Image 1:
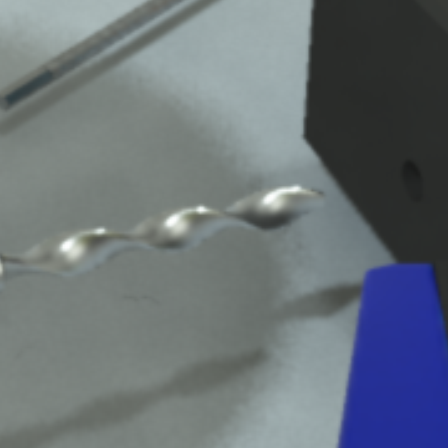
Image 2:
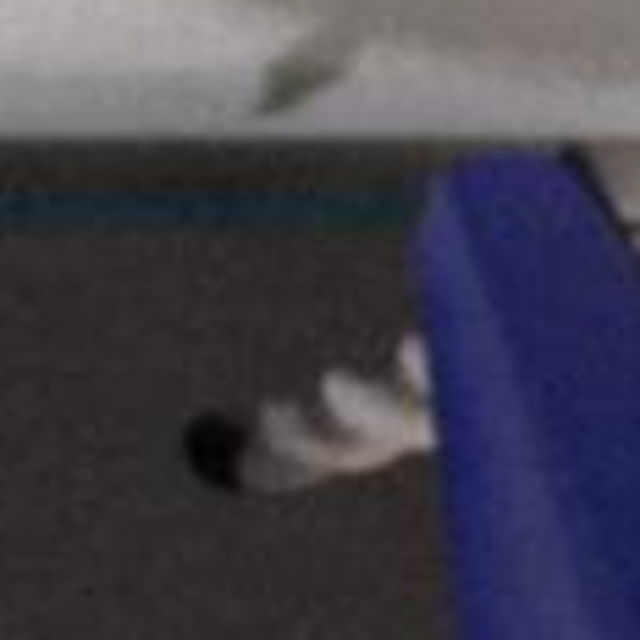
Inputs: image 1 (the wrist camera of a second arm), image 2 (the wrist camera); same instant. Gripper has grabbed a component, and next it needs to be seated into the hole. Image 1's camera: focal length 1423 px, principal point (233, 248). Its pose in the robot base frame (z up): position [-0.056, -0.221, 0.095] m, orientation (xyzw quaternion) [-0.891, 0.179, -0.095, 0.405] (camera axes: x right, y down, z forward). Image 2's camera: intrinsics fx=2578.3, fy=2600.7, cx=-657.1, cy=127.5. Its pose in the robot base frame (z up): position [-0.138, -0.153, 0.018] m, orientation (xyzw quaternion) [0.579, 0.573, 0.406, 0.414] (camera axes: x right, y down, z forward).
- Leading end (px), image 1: (315, 200)
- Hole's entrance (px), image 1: (412, 181)
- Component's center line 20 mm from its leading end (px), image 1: (168, 232)
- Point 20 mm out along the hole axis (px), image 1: (270, 218)
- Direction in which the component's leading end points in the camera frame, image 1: [0.87, -0.20, 0.45]
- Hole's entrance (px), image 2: (225, 448)
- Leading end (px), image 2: (271, 447)
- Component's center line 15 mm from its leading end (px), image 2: (343, 421)
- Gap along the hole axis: 15.3 mm
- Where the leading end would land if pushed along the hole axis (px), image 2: (192, 499)
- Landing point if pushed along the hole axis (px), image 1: (424, 172)
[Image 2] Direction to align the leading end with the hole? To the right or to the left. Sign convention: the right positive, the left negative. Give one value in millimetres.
+2.5
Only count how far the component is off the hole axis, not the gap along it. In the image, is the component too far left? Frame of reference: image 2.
Yes
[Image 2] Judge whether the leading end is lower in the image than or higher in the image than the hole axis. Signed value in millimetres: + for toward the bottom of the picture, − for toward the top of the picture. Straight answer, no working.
+3.2
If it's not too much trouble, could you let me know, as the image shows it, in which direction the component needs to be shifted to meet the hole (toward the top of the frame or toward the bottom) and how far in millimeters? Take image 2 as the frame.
Toward the top of the frame, 3.2 mm
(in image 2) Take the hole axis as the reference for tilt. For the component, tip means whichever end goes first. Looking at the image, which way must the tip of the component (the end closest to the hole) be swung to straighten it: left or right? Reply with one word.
left
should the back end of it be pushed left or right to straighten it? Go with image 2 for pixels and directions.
right
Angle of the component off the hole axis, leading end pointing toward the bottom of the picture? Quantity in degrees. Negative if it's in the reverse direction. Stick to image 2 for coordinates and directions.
-7
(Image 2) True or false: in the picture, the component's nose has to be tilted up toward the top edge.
False
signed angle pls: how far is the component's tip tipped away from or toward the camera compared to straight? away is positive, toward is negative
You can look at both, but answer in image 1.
+8°
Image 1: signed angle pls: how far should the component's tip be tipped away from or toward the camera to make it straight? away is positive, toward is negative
-8°
